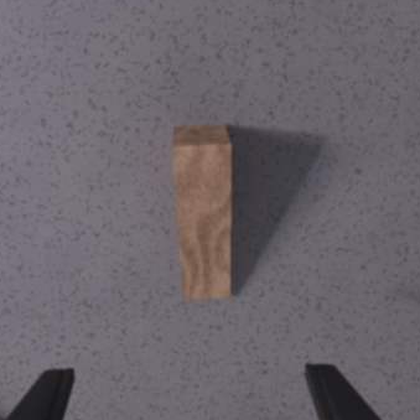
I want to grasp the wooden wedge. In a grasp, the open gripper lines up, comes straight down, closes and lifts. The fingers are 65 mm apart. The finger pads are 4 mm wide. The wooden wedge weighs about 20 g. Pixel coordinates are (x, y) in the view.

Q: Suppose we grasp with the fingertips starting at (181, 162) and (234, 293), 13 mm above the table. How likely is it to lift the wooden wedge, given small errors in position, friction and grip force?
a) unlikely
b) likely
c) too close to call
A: a
